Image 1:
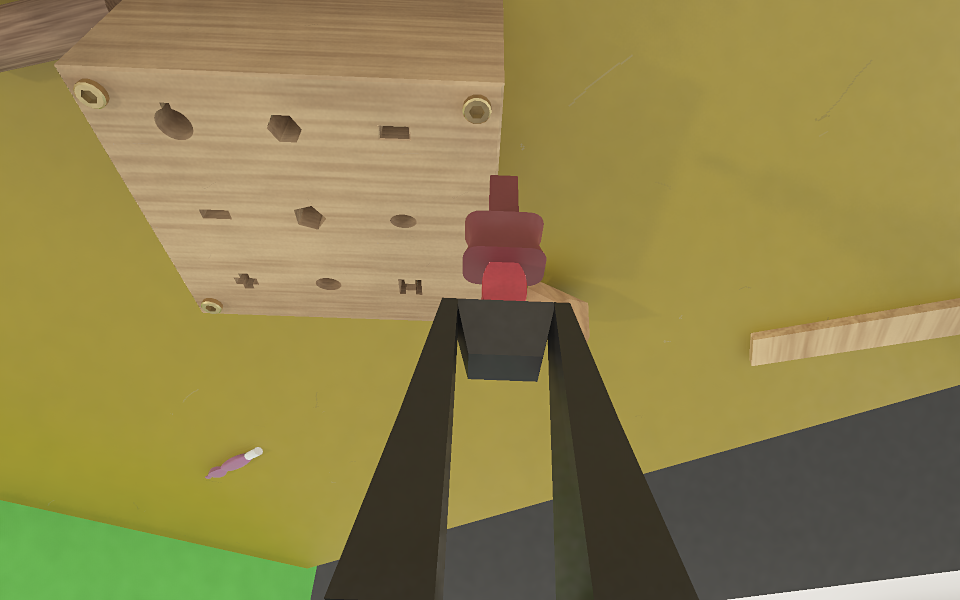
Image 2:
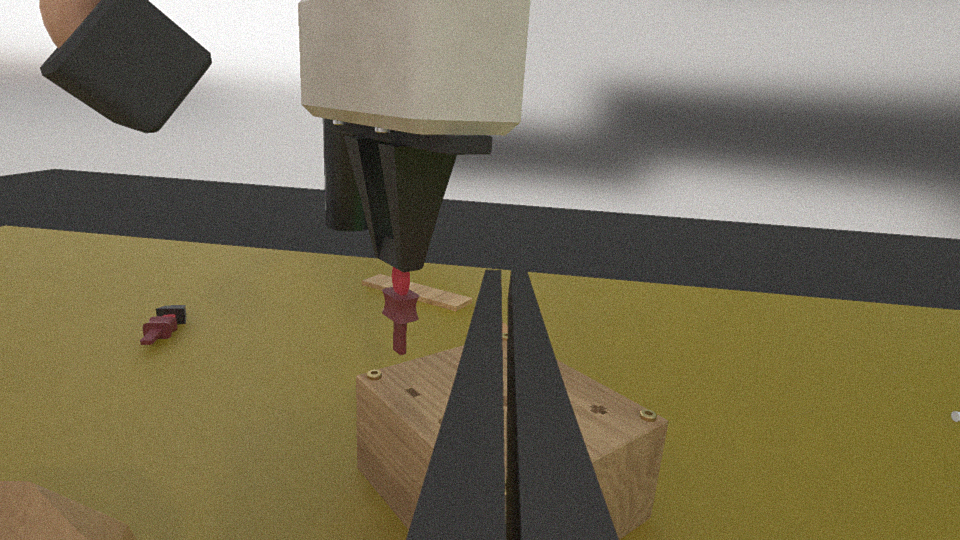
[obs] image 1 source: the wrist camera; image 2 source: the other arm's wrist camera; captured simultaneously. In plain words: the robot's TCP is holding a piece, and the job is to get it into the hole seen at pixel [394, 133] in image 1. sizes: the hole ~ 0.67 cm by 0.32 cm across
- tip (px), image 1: [503, 180]
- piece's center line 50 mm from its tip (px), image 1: [504, 362]
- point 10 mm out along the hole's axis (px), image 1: [388, 160]
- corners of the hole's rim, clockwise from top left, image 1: [378, 126], [408, 127], [409, 139], [379, 138]
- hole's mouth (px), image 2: [412, 391]
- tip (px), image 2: [399, 352]
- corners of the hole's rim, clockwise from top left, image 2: [404, 389], [411, 387], [420, 394], [413, 396]
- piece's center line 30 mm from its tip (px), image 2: [400, 287]
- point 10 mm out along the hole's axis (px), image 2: [413, 368]
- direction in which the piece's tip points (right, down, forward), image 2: [-0.06, 0.95, 0.30]
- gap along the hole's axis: 4 mm
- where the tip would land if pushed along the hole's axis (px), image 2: [399, 361]
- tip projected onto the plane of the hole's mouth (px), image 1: [503, 168]
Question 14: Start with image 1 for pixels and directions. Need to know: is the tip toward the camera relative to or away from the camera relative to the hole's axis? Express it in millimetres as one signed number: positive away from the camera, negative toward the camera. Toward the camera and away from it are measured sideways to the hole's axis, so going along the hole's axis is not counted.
6
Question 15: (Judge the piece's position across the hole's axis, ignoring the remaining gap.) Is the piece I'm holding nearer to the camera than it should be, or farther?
It's farther than it should be.
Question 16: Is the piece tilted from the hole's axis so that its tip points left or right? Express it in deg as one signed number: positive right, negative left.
0
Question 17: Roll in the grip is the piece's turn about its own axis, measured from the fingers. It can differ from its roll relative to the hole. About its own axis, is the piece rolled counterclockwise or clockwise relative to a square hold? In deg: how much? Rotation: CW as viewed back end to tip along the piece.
0°
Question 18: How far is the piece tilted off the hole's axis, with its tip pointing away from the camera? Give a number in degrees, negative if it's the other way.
0
